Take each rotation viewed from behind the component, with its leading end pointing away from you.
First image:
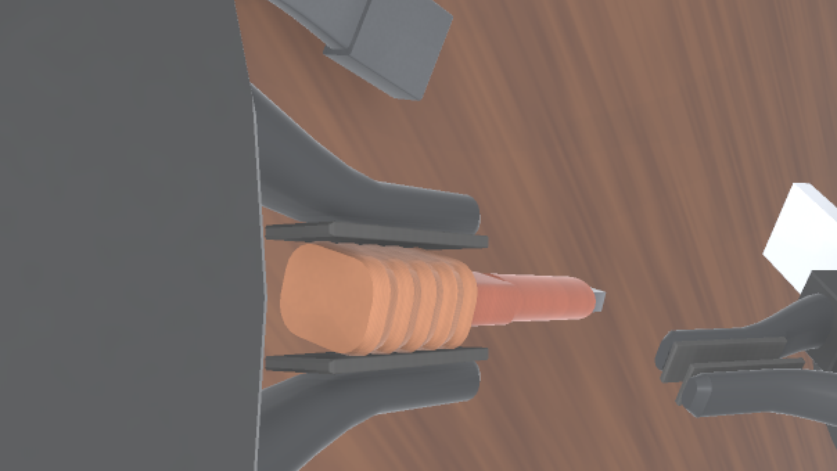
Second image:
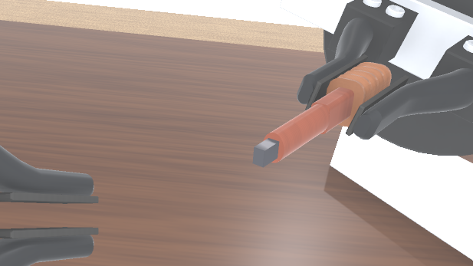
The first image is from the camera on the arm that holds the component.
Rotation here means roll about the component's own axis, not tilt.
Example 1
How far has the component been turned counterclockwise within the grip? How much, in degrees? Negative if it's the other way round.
-16

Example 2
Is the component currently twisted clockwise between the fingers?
Yes
